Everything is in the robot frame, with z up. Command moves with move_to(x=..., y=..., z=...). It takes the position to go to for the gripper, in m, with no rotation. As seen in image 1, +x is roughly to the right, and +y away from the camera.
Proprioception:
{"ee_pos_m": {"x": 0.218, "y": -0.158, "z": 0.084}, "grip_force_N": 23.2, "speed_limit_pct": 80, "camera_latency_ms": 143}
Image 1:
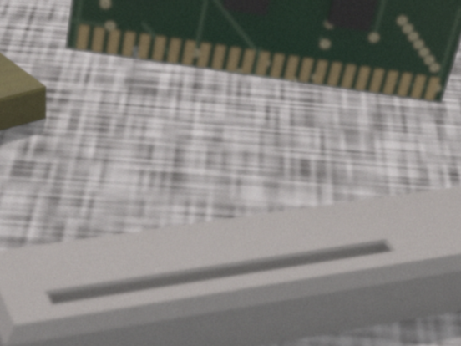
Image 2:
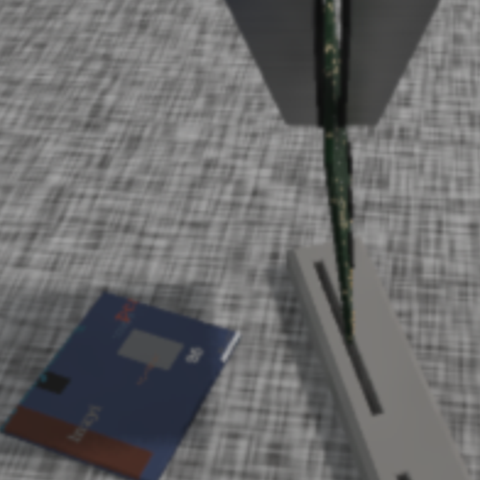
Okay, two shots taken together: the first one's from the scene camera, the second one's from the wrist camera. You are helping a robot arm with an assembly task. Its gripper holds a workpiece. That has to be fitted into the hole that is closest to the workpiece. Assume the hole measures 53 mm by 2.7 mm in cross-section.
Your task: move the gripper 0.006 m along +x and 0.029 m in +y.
move_to(x=0.224, y=-0.129, z=0.084)
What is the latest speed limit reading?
80%
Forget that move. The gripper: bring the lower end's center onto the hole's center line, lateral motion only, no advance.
move_to(x=0.216, y=-0.159, z=0.084)
